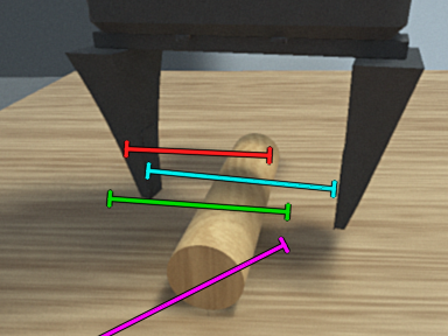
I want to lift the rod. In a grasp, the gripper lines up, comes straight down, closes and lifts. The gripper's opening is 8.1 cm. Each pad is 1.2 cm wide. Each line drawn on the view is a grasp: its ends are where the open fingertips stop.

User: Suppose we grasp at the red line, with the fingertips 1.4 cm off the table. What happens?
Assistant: A finger hits the rod on the way in.
